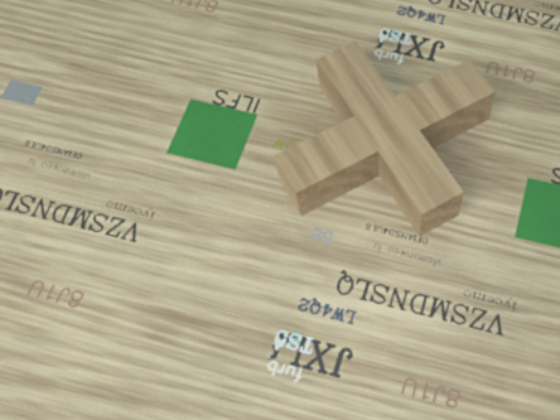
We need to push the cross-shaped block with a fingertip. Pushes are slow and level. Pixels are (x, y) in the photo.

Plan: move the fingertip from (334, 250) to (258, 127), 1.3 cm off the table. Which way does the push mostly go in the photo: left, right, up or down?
up

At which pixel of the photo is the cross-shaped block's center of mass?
(386, 136)

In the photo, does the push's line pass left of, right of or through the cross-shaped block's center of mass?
Left of it

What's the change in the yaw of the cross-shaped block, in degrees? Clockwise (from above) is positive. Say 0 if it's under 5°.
41
